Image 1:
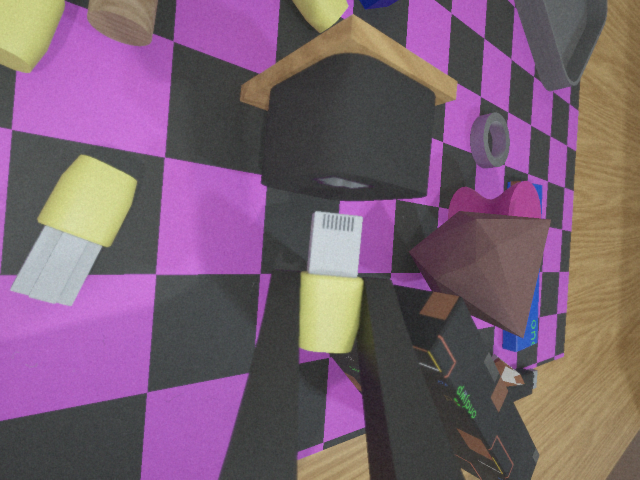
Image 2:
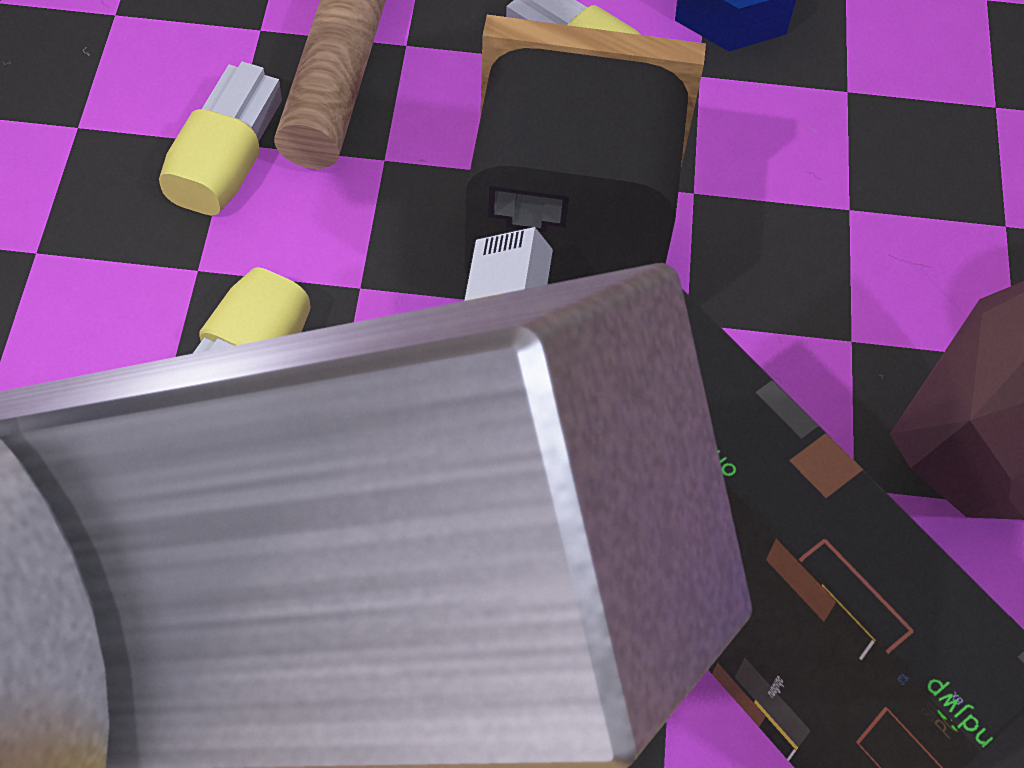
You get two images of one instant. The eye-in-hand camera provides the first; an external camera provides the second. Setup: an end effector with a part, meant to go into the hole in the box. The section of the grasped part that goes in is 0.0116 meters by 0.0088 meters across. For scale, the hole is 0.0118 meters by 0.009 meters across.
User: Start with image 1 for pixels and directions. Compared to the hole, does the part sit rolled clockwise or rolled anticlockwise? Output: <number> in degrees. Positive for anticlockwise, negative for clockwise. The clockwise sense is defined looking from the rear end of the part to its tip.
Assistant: 31
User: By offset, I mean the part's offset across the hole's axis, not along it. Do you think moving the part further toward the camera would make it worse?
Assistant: Yes
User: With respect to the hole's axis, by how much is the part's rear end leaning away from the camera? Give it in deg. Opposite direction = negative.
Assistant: 0
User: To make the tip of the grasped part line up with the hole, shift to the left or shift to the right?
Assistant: Right
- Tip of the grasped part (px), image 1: (336,214)
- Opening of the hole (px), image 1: (343,182)
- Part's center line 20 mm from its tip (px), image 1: (329,295)
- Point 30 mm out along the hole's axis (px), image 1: (331,302)
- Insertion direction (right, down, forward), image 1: [0.10, -0.99, 0.04]
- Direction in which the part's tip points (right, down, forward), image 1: [0.10, -0.99, 0.04]
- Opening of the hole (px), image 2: (528,207)
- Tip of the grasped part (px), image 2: (514,243)
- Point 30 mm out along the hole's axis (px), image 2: (503,350)
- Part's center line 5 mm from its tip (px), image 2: (510,267)
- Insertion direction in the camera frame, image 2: [0.14, -0.85, 0.50]
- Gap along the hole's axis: 8 mm
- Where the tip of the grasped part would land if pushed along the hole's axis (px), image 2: (521,205)
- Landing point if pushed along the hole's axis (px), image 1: (340,181)
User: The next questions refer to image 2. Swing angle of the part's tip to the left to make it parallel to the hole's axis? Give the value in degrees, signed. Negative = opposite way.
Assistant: 0
